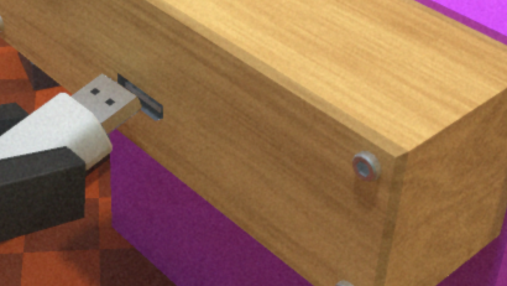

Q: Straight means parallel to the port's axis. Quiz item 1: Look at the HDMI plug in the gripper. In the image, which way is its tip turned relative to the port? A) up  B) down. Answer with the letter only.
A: A
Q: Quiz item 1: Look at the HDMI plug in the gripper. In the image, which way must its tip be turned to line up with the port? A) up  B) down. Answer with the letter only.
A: B
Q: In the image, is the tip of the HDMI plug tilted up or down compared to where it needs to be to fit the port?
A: up
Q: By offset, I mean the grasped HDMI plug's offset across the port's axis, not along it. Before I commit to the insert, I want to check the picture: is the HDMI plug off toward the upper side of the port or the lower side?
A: It's off toward the upper side in the picture.
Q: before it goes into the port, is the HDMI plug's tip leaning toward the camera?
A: yes
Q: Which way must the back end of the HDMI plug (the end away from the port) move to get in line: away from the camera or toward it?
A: Toward it
